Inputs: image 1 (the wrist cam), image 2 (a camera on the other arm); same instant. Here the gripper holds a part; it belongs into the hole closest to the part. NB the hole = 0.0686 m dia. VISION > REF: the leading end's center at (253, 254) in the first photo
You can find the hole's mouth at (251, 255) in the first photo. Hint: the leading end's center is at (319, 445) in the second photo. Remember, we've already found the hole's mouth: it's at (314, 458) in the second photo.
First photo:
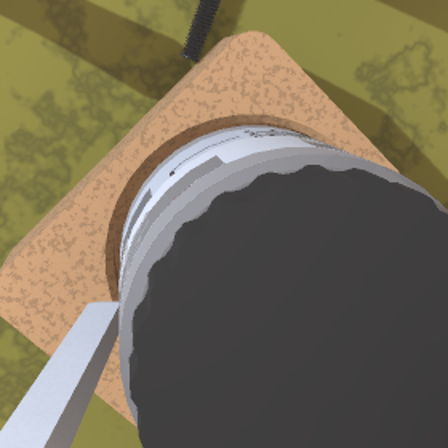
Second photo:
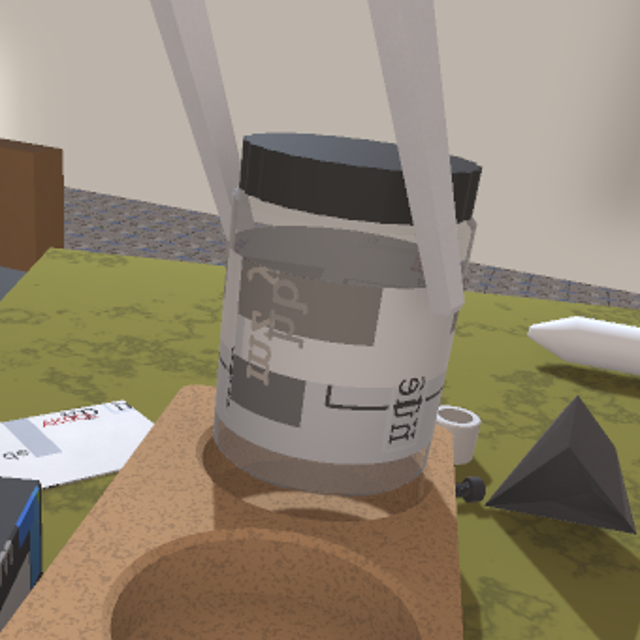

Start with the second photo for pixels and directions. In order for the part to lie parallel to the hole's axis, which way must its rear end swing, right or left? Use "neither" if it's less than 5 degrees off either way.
neither
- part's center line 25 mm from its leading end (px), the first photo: (269, 277)

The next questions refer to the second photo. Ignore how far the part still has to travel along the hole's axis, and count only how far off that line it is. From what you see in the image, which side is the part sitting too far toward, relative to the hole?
The right
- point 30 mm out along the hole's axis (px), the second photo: (328, 366)
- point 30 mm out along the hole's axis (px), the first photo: (271, 284)
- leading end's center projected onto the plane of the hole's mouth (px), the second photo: (318, 457)

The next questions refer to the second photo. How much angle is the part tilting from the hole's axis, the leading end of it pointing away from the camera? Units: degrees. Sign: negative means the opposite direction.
0

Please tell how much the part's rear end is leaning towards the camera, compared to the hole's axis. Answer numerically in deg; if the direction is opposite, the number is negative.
0

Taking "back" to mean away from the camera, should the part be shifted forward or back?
forward

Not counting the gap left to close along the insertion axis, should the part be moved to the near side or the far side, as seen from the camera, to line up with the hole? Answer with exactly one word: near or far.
near
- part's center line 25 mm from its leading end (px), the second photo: (330, 369)
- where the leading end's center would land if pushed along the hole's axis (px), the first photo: (250, 250)
